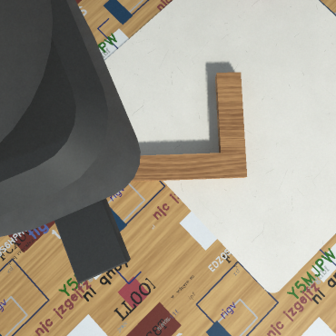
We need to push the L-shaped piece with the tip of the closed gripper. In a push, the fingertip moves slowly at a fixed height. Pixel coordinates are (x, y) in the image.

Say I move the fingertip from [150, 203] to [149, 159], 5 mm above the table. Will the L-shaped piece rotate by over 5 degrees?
Yes.
